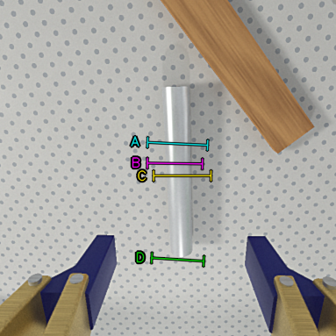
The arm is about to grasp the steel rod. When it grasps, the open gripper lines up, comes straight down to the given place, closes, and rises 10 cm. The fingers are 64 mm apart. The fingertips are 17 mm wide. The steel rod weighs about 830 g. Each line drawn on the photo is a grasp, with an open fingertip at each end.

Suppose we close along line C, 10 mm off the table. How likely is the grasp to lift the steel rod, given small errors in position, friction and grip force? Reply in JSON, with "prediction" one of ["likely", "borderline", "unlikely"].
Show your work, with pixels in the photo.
Open fingertips: [153, 175] and [210, 175]
Way in: clear.
The fingers overlap it by 17 mm from their tips.
Width at the pads: 26 mm
Once gripped, the pads press on it head-on.
Weight: about 830 g
Center of mass: [178, 176], 0 mm horizontally from the middle of where it's gripped
The pads can hold that.
Answer: {"prediction": "likely"}
